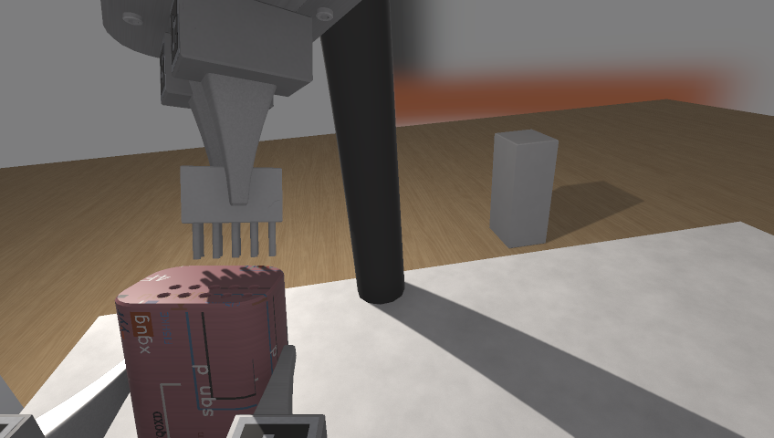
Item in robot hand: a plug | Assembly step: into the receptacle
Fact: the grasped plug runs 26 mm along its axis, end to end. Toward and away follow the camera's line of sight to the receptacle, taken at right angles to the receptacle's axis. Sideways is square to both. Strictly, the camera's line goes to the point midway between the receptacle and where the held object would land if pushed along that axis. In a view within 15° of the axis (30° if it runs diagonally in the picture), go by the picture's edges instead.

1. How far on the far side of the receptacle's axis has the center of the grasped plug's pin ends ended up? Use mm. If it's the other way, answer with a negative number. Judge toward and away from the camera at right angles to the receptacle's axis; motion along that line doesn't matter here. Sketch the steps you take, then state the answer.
Leading end at [236, 256], receptacle at [210, 291]
Gap along the axis ≈ 3.4 mm
Pushed straight in, it lands at [237, 267]
Its miss has a component of 19.6 px away from the camera
Scale that way ≈ 1.23 px/mm
Offset = 19.6 / 1.23 = 15.9 mm
=> 15.9
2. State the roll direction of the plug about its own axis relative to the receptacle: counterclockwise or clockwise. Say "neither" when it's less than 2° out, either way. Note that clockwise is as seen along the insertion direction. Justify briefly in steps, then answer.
Across its leading end, its midline runs from [195, 258] to [275, 254]
Matched to the receptacle, that would run from [199, 256] to [274, 256]
So it's rolled about 16° counterclockwise
=> counterclockwise
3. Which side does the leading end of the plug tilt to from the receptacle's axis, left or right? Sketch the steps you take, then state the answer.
Leading end at [236, 256]
10 mm back along its center line: [235, 222]
If it were straight, that would be at [233, 223]
The difference has a component of 2.6 px right
At about 3.69 px/mm, that's 2.6 / 3.69 = 0.7 mm
Its tail end leans asin(0.7 / 10) = 4° that way, so its leading end points left
=> left
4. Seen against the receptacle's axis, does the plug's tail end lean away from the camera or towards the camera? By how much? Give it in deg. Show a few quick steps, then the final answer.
If it were straight, the plug would be seen about 73° from end-on
It's seen about 83° from end-on
Its tail end leans 83 - 73 = 10° away from the camera, so its leading end points towards the camera
=> 10° away
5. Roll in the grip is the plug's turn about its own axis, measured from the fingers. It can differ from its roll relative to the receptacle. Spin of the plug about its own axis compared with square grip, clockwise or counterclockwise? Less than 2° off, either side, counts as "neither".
clockwise
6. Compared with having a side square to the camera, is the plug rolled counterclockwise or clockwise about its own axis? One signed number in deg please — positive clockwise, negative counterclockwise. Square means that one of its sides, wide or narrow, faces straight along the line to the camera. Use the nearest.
5
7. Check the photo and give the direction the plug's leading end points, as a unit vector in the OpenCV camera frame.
[0.01, 1.00, 0.04]
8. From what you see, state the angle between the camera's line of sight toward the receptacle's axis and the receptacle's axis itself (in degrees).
69
